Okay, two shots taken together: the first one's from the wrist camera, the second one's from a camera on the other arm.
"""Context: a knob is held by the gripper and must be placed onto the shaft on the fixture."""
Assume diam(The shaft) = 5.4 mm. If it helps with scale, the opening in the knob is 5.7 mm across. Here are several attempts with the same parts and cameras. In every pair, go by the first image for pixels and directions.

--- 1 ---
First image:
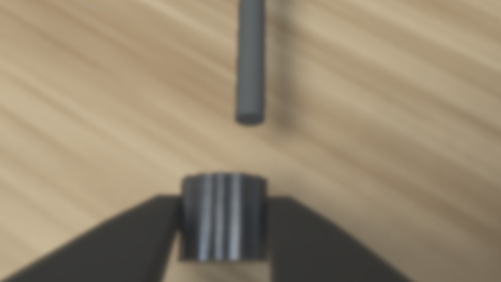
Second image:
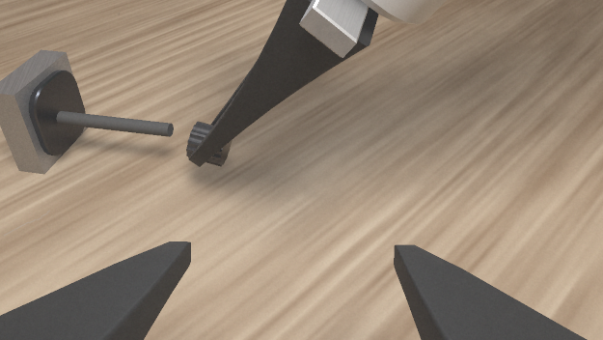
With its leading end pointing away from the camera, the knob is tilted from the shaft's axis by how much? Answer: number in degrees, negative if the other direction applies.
-12
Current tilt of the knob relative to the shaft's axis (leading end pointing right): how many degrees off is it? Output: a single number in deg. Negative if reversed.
-1
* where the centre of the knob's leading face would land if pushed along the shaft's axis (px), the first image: [227, 119]
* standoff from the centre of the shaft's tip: 11 mm

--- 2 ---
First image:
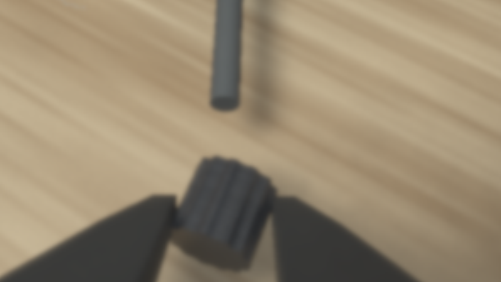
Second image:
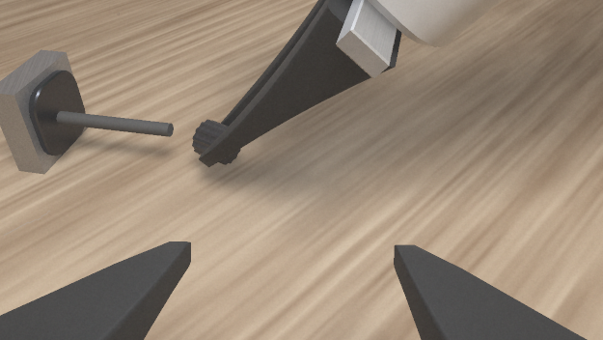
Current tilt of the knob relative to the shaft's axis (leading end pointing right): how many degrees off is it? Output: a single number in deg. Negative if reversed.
+20
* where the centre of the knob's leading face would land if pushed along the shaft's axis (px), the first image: [239, 114]
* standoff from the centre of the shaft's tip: 13 mm

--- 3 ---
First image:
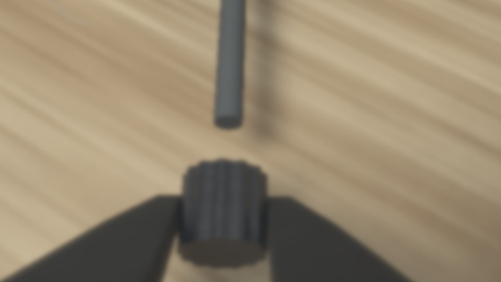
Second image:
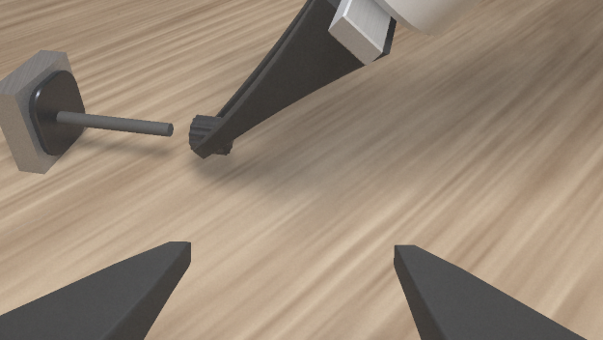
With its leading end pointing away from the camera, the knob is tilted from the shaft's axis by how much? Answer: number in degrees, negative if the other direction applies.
0
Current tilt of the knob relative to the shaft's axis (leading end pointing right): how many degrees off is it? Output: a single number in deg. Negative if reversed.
0
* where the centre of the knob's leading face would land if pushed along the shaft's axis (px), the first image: [228, 123]
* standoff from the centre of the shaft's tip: 11 mm

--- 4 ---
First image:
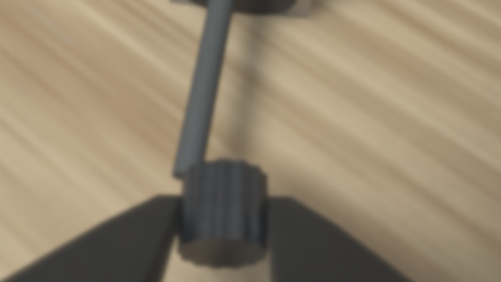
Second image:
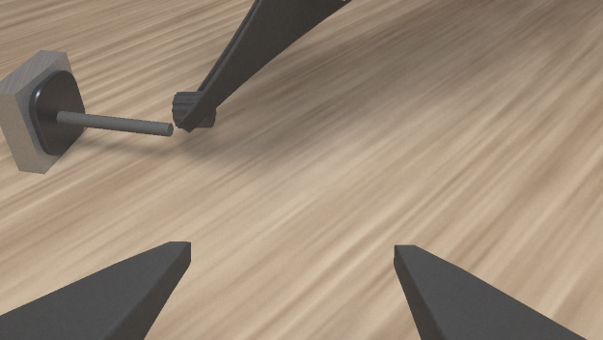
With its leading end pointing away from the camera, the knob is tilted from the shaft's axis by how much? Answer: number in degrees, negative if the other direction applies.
+4
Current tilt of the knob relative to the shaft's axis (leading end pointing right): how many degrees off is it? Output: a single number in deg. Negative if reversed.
-6
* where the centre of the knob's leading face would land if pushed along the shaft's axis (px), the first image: [226, 171]
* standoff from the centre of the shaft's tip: 1 mm

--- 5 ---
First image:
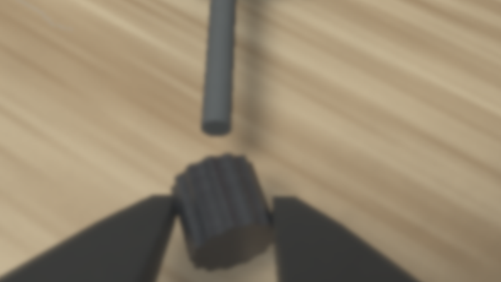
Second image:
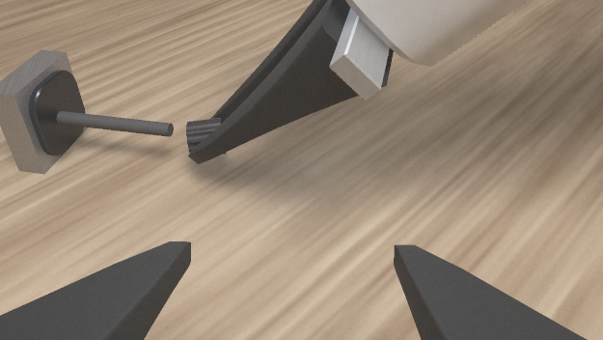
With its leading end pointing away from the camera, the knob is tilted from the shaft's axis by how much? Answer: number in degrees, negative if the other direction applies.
+4
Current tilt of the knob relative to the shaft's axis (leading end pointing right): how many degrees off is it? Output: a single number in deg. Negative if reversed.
-18
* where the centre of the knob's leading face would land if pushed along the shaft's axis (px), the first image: [214, 139]
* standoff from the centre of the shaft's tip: 8 mm

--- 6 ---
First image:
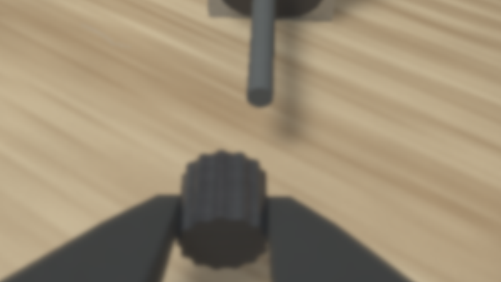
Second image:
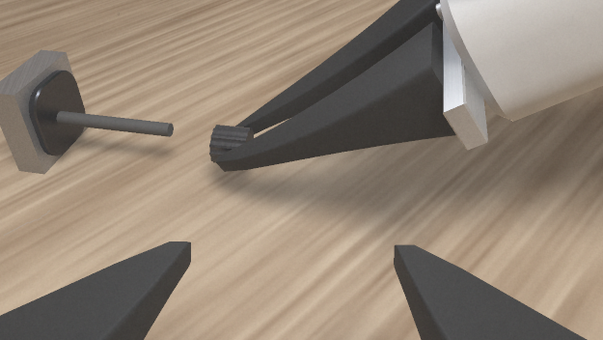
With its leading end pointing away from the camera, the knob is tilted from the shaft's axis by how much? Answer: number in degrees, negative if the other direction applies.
-1
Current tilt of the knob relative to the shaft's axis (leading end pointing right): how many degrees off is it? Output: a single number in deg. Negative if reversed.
-3
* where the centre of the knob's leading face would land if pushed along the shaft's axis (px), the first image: [232, 95]
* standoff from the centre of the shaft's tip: 21 mm
